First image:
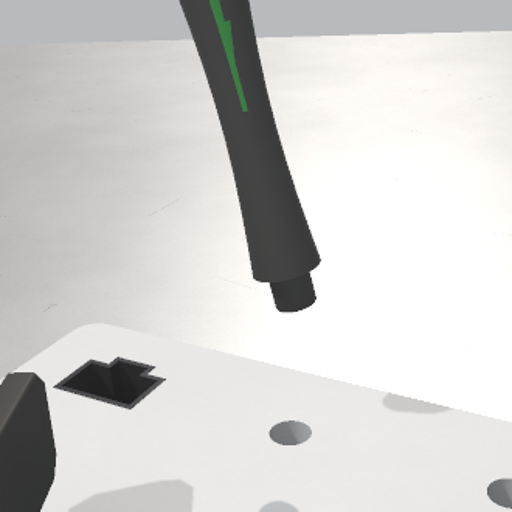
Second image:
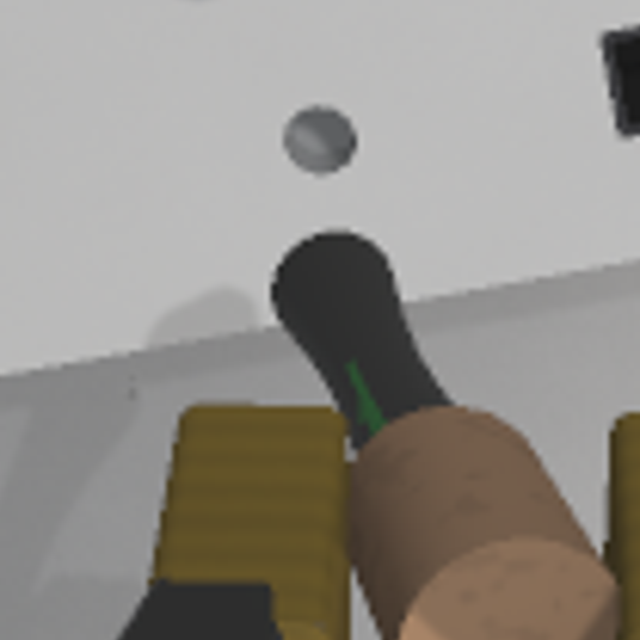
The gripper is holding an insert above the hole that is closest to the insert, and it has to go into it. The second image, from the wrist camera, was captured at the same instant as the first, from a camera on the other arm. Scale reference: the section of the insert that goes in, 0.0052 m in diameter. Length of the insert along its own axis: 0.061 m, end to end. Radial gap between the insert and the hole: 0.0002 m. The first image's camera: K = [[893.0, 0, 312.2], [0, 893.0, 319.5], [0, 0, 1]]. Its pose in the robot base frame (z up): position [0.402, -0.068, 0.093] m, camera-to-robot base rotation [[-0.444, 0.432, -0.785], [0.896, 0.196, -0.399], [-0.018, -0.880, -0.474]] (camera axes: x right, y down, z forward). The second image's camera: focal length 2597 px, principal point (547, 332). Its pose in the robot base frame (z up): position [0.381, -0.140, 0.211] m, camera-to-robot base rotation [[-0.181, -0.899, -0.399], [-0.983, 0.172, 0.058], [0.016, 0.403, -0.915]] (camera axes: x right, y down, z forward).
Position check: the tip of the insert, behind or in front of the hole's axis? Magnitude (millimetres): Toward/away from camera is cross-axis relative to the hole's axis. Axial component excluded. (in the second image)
3.2 mm behind

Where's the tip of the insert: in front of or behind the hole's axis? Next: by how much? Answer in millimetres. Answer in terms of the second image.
3.2 mm behind

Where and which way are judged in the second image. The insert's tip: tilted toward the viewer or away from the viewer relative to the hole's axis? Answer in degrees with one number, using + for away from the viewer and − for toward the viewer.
6

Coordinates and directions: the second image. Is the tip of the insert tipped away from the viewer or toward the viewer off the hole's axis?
away

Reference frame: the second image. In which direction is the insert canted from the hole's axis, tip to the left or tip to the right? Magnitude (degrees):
12 deg left

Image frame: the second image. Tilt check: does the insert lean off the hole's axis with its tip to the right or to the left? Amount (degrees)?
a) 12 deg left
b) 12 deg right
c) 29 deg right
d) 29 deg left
a

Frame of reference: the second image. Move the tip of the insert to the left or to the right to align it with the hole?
left

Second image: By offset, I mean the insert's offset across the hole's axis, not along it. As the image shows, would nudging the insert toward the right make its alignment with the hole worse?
Yes
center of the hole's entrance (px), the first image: (290, 432)
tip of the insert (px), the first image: (296, 303)
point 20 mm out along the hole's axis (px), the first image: (285, 294)
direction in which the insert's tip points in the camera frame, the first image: [0.23, 0.89, 0.39]
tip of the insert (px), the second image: (322, 268)
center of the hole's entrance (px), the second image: (320, 140)
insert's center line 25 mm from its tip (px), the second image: (385, 393)
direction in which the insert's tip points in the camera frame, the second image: [-0.23, -0.33, 0.92]
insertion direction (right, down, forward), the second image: [-0.02, -0.40, 0.92]
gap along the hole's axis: 17.0 mm
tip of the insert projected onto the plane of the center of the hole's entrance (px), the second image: (336, 184)
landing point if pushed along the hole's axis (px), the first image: (300, 417)

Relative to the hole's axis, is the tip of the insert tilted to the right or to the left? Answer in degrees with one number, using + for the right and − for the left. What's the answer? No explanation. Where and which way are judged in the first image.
12

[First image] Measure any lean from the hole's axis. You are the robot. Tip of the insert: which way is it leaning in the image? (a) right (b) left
a
